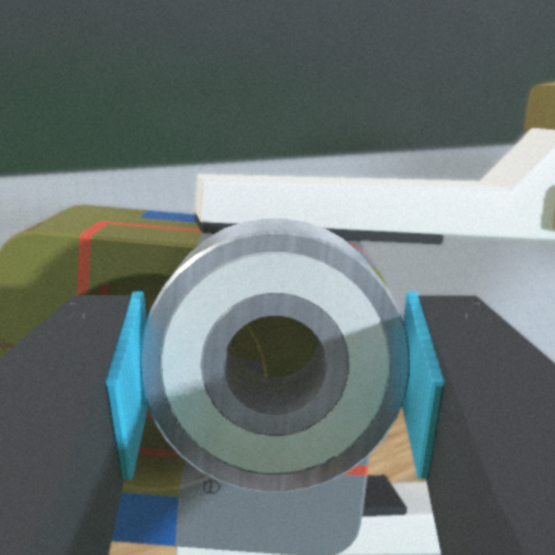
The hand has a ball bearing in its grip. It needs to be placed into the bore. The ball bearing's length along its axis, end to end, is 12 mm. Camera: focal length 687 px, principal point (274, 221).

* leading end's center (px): (274, 334)
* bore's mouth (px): (151, 385)
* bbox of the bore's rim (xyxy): [39, 275, 264, 488]
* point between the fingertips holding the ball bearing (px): (274, 337)
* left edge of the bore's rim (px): (40, 361)
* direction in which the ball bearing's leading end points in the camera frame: [-0.01, -0.12, 0.99]

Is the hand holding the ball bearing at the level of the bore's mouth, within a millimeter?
no
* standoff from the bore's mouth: 0.0037 m
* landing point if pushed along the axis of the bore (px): (274, 325)

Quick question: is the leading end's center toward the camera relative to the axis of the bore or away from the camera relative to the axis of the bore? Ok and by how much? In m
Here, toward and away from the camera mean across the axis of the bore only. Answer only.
toward, 0.0118 m

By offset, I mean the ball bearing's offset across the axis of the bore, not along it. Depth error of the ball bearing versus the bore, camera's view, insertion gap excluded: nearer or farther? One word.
nearer

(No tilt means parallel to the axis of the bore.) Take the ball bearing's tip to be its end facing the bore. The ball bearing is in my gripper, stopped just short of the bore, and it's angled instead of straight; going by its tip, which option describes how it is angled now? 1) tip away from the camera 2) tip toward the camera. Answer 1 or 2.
1
